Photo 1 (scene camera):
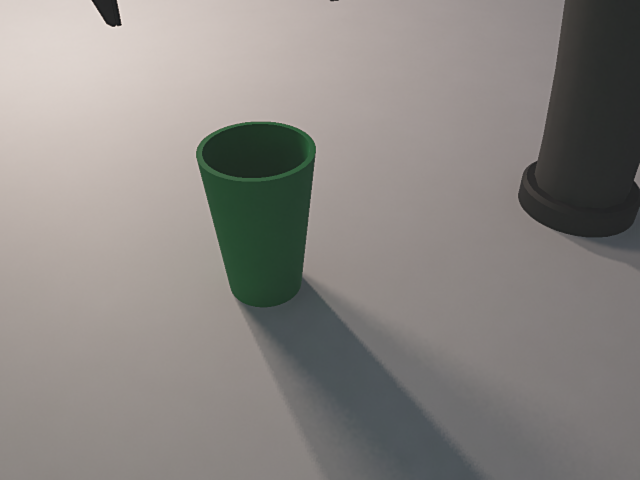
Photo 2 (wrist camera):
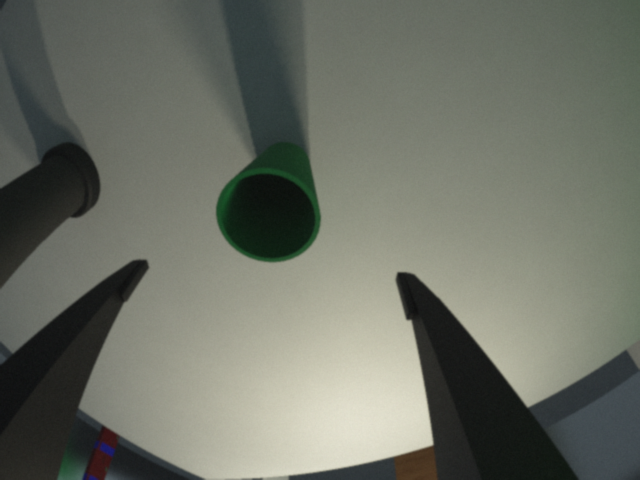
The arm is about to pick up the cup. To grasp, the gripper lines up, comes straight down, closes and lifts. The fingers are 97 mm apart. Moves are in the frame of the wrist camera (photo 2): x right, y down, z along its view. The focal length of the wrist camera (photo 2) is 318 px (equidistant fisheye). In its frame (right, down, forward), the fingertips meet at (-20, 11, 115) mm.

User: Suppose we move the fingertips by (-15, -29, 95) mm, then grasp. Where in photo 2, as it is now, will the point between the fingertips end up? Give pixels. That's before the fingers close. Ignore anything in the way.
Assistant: (267, 213)

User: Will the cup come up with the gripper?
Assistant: Yes

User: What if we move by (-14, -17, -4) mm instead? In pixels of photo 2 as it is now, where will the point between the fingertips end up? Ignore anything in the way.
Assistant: (224, 224)

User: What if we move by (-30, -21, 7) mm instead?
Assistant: (196, 216)

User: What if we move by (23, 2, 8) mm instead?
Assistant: (326, 274)

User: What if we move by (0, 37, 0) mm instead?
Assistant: (267, 365)

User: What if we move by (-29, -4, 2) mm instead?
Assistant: (194, 257)

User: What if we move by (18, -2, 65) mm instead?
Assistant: (317, 256)

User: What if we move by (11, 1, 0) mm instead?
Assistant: (295, 273)

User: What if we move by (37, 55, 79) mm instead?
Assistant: (346, 343)
